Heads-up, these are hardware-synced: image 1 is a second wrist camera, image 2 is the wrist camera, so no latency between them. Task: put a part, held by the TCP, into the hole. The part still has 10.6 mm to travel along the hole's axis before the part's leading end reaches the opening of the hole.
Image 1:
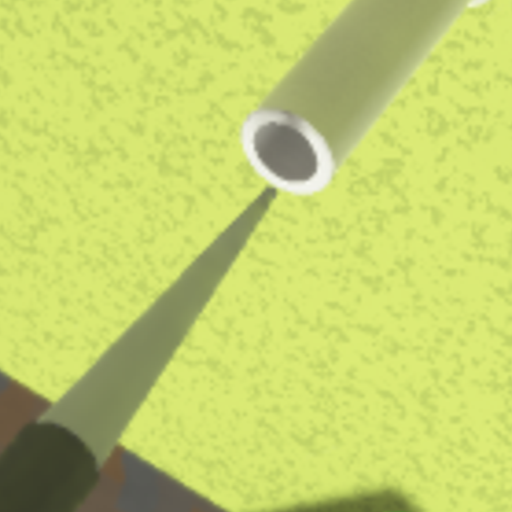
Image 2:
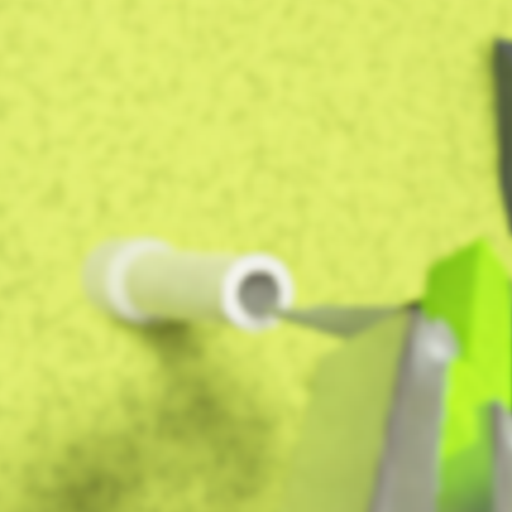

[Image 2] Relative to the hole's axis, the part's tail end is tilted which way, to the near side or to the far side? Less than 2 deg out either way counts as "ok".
ok
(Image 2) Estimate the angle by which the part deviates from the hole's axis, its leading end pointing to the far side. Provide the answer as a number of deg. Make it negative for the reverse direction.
+1
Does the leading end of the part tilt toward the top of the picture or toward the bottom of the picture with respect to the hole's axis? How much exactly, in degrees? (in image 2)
0 deg
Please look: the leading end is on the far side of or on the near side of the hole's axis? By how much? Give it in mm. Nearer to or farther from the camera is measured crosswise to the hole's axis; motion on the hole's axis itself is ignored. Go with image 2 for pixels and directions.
near side, 2.5 mm
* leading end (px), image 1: (271, 191)
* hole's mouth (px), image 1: (285, 152)
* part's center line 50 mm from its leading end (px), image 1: (79, 431)
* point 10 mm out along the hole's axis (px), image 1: (251, 192)
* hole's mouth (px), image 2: (258, 293)
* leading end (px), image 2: (269, 311)
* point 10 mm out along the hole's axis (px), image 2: (281, 296)
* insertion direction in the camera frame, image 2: [-0.60, -0.04, 0.80]
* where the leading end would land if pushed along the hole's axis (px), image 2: (245, 308)
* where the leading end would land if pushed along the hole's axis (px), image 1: (306, 148)
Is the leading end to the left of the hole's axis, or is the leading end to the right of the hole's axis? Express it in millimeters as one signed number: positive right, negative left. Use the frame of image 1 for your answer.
+2.0
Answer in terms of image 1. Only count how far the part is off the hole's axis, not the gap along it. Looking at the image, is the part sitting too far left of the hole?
No
